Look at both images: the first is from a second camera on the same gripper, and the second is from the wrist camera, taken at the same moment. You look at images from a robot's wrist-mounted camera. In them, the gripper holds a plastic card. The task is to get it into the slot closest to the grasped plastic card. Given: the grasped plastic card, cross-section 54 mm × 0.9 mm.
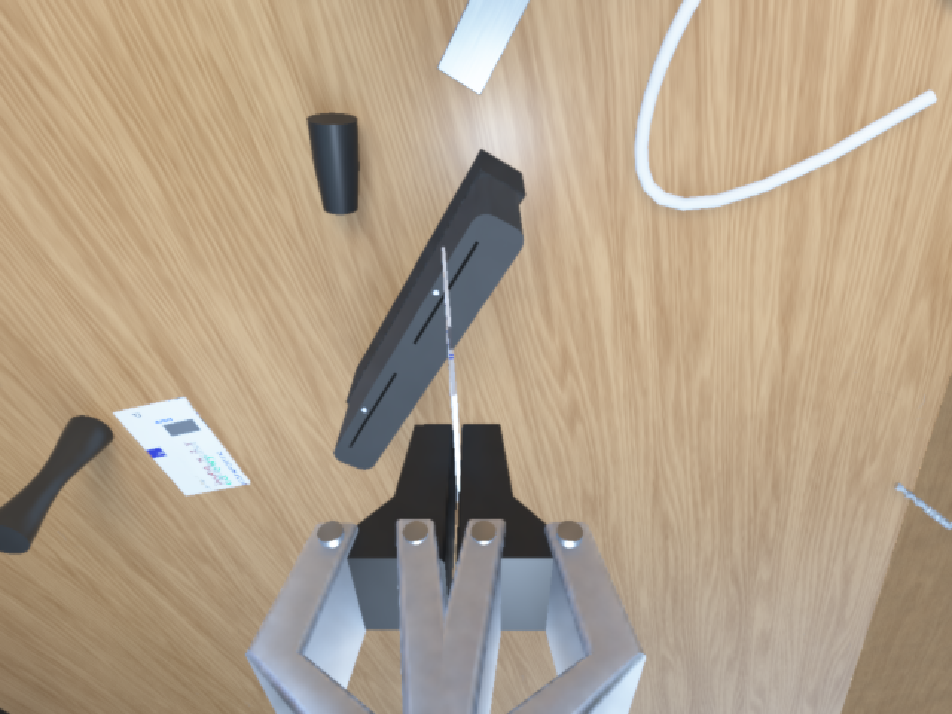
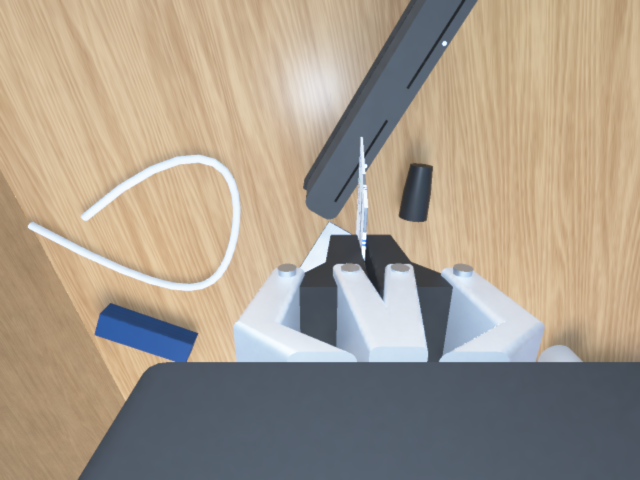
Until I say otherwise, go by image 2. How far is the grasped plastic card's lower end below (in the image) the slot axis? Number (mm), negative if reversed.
8
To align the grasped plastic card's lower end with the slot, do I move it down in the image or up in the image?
up
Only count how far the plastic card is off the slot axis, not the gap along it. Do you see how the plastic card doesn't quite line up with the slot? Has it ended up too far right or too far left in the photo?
It's ended up too far left.
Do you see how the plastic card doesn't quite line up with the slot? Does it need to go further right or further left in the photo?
It needs to go further right.
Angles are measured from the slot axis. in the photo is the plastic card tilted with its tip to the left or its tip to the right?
right
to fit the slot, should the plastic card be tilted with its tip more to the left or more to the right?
left
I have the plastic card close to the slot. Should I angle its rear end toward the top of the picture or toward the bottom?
Top
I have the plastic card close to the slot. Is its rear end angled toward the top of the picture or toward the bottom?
Bottom
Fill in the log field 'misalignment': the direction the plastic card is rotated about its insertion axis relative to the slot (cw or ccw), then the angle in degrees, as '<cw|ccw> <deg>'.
ccw 31
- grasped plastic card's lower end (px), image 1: x=447, y=321
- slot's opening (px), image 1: x=443, y=295
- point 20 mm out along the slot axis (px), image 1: x=440, y=322
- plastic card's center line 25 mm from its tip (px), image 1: x=449, y=357
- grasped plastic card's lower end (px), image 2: x=359, y=190
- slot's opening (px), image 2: x=360, y=162
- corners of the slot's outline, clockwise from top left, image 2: x=385, y=120, x=387, y=122, x=336, y=201, x=334, y=200
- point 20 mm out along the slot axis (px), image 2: x=364, y=169
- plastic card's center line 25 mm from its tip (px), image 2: x=359, y=210
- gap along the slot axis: 32 mm
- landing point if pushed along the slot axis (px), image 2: x=353, y=177
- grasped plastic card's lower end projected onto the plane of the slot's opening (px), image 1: x=451, y=277
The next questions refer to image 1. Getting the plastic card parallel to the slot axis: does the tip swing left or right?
right
